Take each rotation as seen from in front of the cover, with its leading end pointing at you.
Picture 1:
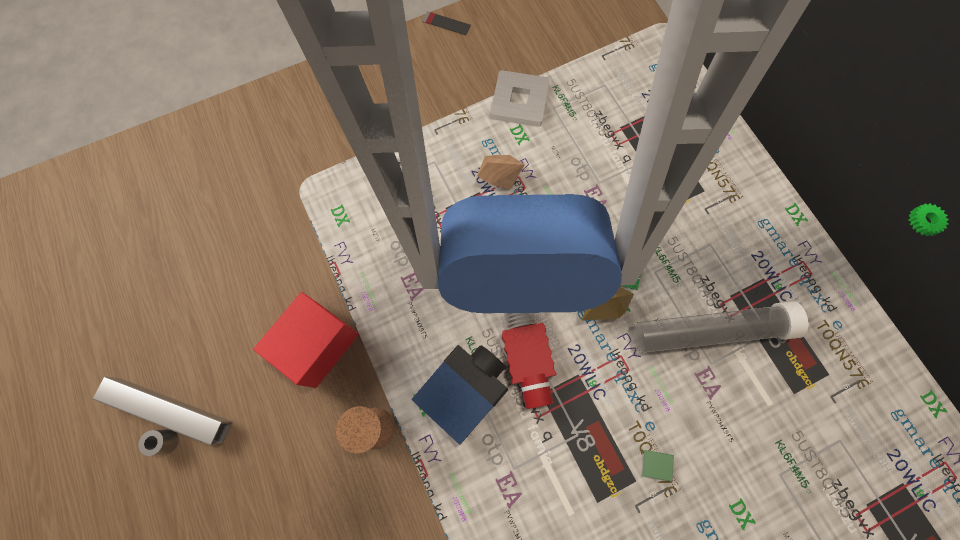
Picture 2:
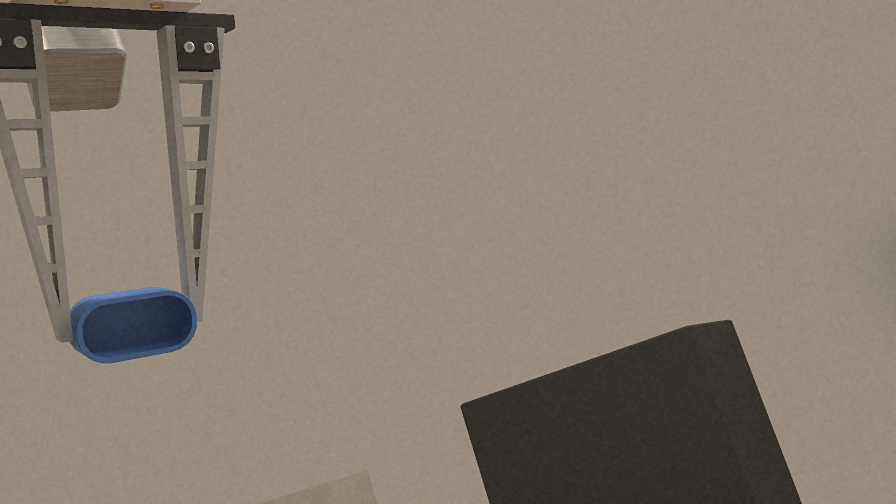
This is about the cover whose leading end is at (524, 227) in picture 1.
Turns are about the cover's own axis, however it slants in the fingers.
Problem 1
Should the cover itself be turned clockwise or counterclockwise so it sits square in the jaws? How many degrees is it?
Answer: 1 deg clockwise
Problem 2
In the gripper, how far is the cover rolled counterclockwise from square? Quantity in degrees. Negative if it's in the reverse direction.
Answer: 1
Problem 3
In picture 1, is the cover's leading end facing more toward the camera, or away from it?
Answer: away
